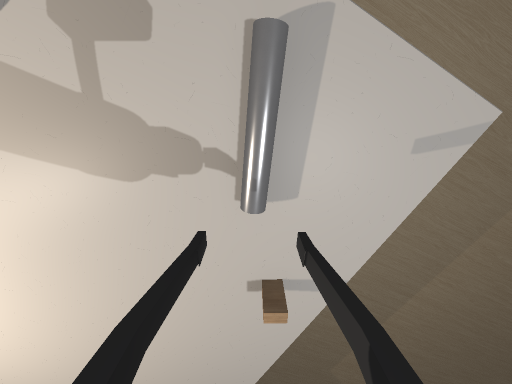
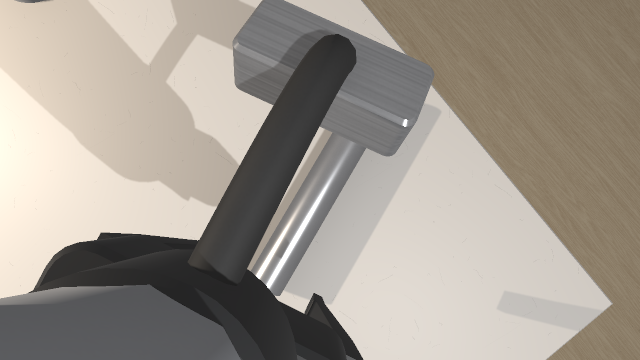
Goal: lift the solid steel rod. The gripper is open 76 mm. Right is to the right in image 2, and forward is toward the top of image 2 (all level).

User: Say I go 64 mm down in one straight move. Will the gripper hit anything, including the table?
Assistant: No.
